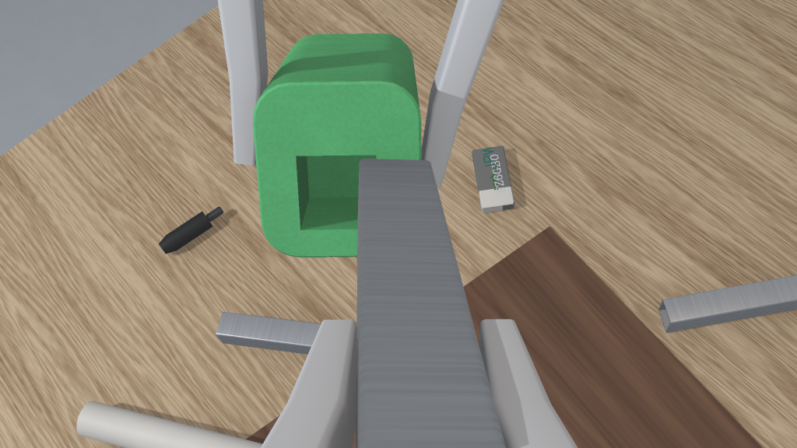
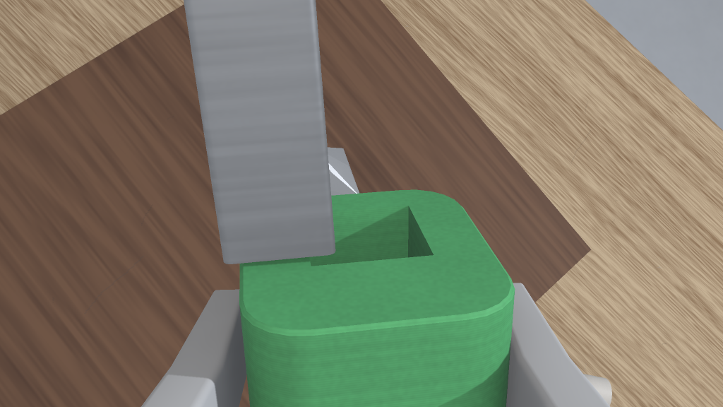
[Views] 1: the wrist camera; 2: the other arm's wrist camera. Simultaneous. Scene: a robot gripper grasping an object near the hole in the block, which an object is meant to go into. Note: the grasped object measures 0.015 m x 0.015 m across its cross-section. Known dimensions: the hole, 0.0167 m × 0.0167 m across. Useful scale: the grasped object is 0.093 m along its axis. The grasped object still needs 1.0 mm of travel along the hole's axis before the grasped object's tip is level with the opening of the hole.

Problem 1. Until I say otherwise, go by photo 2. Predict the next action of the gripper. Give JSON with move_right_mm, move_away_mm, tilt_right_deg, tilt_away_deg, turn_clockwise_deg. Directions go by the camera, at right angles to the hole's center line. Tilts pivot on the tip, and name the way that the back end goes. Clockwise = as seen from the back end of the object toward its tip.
{"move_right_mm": 11.9, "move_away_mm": 1.1, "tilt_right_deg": 2, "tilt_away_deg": 0, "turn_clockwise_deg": -3}

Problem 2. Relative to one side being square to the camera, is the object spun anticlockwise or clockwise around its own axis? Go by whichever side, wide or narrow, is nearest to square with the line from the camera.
Clockwise

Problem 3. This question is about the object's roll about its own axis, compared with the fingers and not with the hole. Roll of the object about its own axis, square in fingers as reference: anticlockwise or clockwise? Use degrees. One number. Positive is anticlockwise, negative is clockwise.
-3

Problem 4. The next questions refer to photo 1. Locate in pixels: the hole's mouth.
(337, 193)

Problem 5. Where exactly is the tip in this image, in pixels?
(394, 193)

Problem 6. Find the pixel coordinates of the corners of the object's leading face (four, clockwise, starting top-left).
(359, 158), (431, 160), (427, 227), (357, 225)

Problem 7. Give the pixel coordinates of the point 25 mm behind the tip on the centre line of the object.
(399, 240)

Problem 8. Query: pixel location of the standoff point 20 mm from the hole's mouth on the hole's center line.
(331, 229)

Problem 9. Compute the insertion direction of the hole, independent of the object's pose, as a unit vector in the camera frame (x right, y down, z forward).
[-0.01, -0.38, 0.93]

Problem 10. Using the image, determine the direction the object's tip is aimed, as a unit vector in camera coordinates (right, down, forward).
[-0.04, -0.38, 0.92]

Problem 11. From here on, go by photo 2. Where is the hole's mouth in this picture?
(363, 233)

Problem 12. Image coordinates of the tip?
(280, 234)

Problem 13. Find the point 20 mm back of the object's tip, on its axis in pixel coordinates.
(264, 97)

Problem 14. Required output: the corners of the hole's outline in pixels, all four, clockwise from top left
(301, 214), (408, 205), (433, 255), (311, 266)

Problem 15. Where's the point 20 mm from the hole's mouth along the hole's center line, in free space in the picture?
(360, 98)

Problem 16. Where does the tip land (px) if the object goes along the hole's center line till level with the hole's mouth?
(280, 241)

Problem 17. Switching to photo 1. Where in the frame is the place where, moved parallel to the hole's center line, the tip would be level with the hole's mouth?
(394, 191)
